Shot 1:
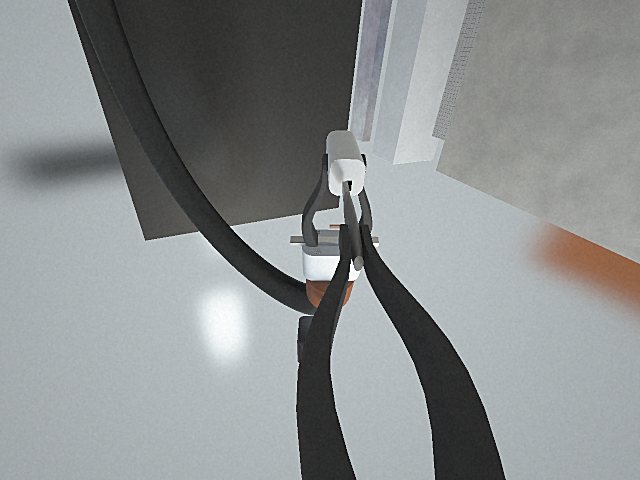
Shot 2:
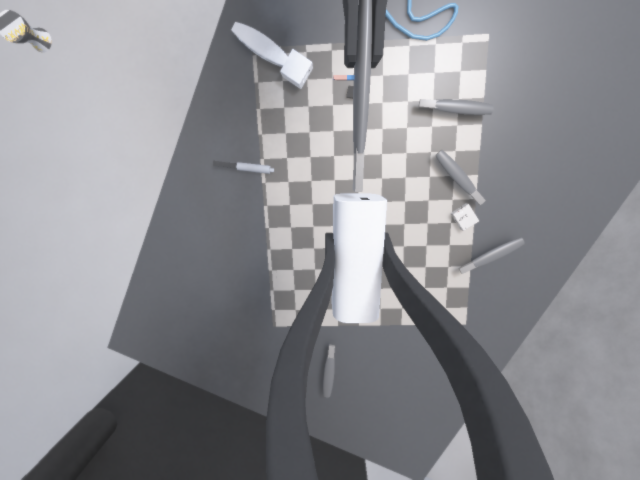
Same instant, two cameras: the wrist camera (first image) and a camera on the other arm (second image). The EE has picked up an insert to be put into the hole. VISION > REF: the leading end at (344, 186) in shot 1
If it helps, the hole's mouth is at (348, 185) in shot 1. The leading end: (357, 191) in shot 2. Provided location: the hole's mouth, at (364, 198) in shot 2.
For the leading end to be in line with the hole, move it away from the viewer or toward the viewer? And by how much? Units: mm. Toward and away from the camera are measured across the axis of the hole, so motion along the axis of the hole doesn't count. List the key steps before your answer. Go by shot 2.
Shot 2: leading end at (357, 191), hole at (364, 198)
Shot 1: leading end at (344, 186), hole at (348, 185)
Let g be the gap along the axis, d the offset away from shot 2's camera, and s the offset to the right in shot 2
s ≈ -3.5 mm
In shot 2 it looks 3.5 mm out along the axis: 0.99 g + 0.15 d = 3.5
In shot 1 it looks -0.4 mm out along the axis: 0.46 g - 0.81 d + 0.36 s = -0.4
Solving: g = 3.4 mm, d = 0.9 mm
=> Toward, 0.9 mm
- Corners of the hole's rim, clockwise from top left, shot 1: (346, 180), (352, 180), (351, 190), (345, 190)
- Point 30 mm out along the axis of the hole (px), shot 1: (353, 208)
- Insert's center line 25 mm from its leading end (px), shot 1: (348, 204)
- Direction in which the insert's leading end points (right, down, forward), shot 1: [0.00, -0.59, 0.80]
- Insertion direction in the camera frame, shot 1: [0.00, -0.59, 0.80]
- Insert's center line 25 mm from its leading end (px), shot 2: (359, 134)
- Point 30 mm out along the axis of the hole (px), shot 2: (368, 130)
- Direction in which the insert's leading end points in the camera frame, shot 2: [0.00, 0.96, 0.27]
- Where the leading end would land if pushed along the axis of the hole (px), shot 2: (357, 198)
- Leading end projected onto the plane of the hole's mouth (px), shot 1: (344, 183)
